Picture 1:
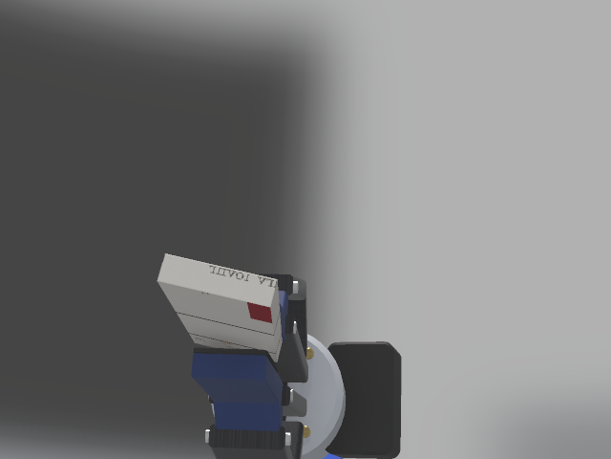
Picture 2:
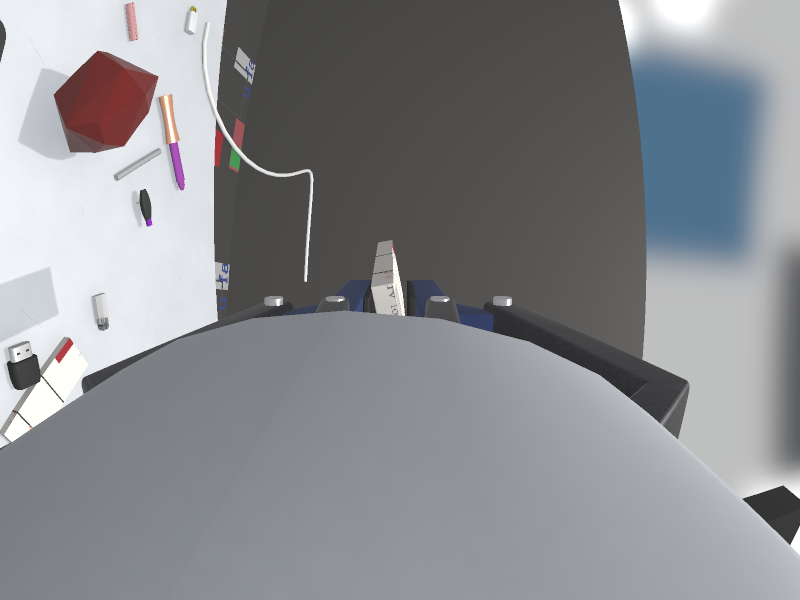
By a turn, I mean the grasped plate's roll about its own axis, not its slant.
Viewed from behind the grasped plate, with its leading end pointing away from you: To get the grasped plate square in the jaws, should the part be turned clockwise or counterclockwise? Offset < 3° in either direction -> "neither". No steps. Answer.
Clockwise

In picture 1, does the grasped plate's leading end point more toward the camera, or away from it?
Toward
